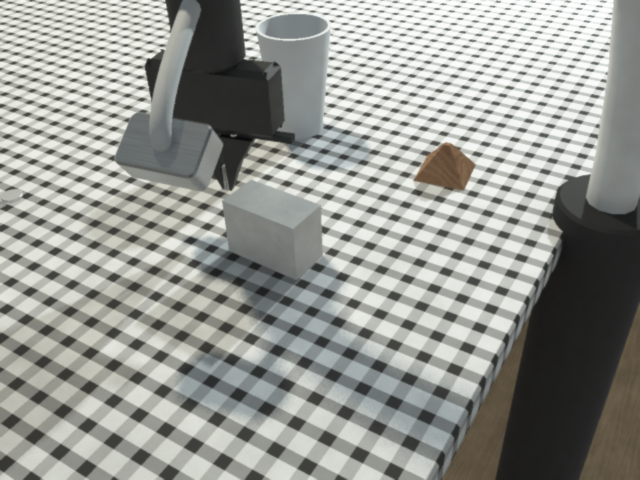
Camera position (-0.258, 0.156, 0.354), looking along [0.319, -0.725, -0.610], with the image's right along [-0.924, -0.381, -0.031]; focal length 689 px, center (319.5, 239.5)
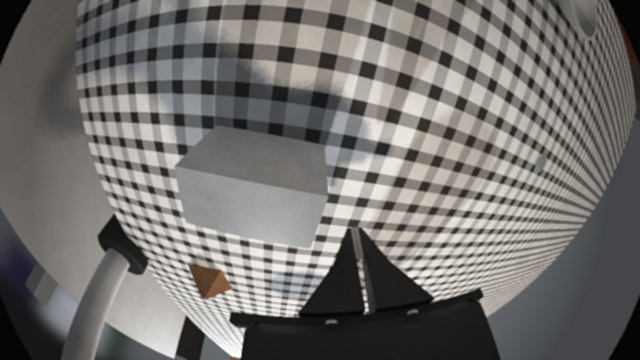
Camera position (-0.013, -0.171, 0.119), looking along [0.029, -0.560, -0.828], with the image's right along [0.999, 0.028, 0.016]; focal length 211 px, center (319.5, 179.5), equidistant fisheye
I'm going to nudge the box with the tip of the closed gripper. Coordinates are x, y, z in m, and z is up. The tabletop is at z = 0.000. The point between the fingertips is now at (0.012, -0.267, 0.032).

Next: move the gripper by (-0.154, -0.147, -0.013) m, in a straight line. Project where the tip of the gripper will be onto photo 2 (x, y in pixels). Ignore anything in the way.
(210, 293)

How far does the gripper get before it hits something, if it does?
About 0.196 m

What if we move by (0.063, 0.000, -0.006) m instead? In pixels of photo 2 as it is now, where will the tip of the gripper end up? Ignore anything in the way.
(437, 219)

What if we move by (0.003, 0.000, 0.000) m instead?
(358, 229)
